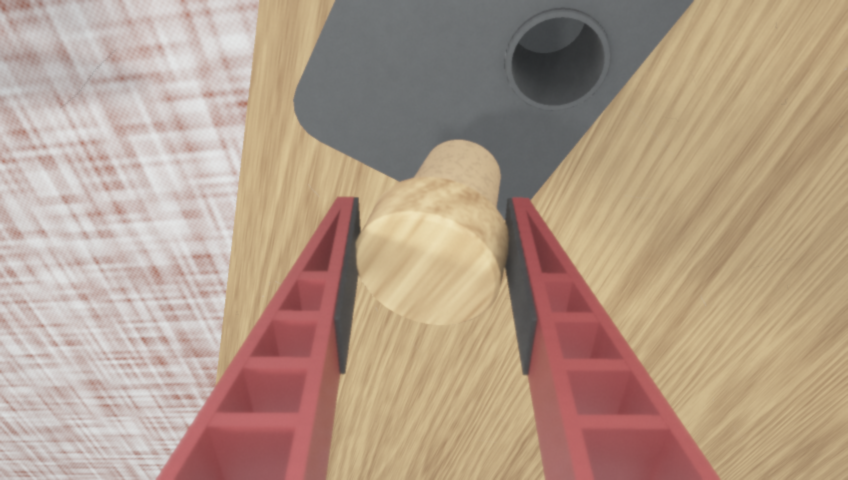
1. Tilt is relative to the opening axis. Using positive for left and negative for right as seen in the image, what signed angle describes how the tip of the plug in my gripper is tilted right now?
-10°
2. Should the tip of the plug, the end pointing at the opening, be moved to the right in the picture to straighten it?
No
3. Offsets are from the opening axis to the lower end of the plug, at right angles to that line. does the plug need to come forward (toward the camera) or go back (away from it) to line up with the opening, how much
forward, 19 mm
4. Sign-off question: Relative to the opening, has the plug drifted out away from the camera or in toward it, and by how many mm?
Out away from the camera, 19 mm
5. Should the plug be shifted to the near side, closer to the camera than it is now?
Yes
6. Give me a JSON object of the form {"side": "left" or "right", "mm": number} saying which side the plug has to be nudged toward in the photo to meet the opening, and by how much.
{"side": "right", "mm": 25}
